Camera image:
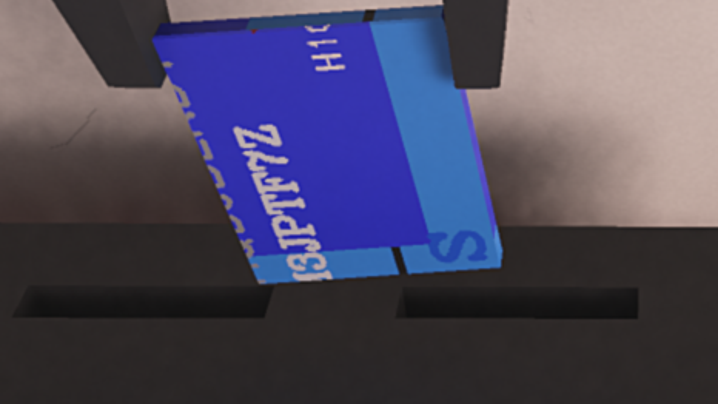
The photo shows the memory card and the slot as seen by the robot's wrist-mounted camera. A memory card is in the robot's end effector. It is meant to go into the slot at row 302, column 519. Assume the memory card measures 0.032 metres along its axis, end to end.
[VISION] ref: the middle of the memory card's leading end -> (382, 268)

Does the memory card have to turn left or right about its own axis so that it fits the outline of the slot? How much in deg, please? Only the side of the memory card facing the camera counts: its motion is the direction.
Left, 0.9°
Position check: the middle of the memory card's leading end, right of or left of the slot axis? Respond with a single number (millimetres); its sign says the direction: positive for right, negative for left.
-13.5
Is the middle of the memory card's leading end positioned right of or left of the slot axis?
Left
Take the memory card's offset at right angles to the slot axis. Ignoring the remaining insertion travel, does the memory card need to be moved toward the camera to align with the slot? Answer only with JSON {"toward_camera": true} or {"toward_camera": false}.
{"toward_camera": false}
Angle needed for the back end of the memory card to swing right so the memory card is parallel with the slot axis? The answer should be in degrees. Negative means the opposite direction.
+5.2
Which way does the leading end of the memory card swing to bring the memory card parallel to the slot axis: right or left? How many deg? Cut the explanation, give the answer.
Left, 5.2°
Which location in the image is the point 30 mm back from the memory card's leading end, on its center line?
(306, 38)
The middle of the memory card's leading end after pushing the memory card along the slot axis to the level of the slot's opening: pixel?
(393, 332)
